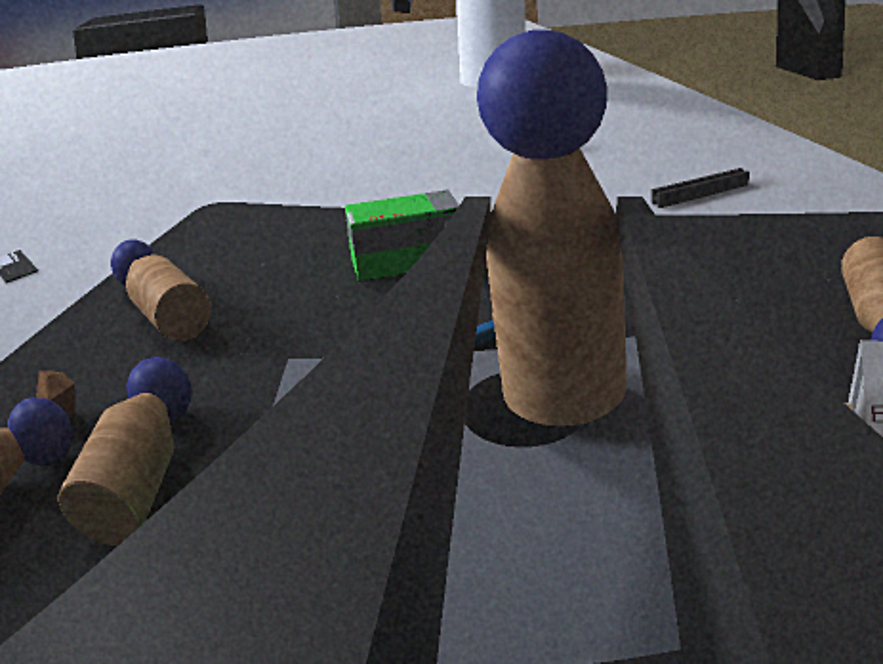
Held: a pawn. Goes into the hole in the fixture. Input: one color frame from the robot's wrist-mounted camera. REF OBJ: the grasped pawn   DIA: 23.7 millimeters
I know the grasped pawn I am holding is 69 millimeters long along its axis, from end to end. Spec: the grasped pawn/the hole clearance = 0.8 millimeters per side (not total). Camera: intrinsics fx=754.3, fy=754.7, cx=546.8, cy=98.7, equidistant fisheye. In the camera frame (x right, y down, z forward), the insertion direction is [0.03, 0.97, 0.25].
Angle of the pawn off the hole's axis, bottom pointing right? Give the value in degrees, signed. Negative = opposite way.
2
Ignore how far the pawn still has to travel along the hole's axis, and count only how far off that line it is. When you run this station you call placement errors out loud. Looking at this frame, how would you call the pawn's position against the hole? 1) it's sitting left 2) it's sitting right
2
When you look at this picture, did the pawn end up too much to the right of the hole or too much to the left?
right
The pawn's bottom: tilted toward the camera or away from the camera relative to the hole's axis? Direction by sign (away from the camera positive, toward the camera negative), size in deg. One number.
0
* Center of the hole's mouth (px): [525, 405]
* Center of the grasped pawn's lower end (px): [565, 389]
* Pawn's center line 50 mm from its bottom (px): [545, 143]
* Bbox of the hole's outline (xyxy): [460, 369, 590, 447]
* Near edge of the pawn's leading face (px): [568, 425]
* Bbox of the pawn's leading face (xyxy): [506, 356, 624, 425]
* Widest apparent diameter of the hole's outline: 130 px
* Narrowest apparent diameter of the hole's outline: 77 px
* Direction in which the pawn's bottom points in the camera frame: [0.07, 0.97, 0.25]
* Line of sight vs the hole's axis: 52°
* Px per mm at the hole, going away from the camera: 3.1
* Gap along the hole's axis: 3.6 mm
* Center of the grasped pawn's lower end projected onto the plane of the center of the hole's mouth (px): [565, 403]
